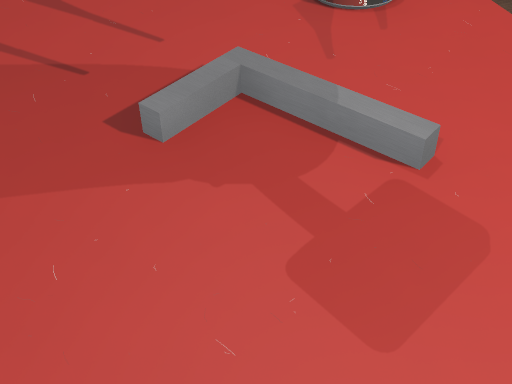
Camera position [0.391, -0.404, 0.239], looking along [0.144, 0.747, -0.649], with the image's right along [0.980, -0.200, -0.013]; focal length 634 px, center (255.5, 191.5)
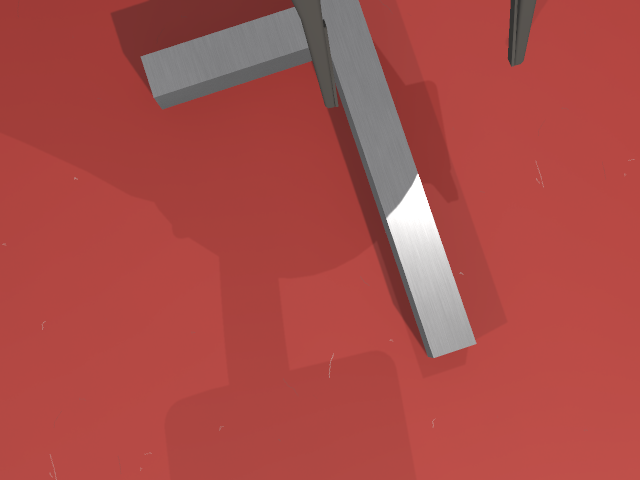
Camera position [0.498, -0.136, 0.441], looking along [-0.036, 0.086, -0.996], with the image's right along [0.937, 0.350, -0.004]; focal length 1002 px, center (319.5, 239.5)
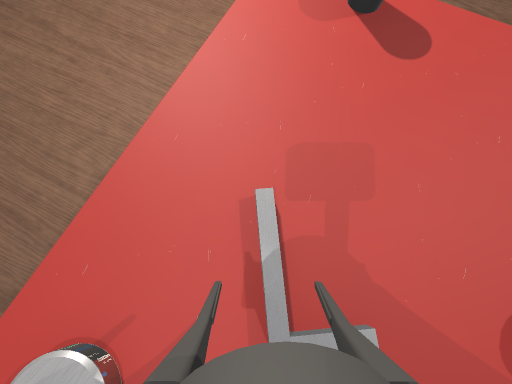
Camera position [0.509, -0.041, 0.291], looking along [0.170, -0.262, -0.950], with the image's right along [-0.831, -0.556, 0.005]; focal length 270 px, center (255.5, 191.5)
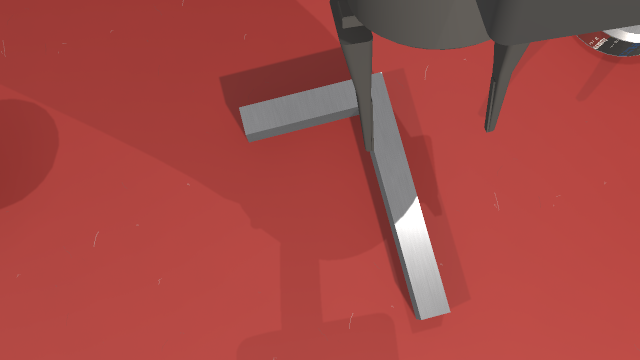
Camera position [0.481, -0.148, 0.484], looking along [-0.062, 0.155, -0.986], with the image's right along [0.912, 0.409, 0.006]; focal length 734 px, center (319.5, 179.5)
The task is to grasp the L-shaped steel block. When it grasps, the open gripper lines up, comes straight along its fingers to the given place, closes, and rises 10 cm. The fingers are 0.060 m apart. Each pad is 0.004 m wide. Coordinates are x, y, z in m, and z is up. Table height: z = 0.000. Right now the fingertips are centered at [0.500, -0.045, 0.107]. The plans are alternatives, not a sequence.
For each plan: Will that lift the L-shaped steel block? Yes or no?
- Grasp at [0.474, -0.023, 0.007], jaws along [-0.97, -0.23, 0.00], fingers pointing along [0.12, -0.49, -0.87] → No
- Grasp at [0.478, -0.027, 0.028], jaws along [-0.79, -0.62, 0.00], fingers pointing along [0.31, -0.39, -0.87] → No
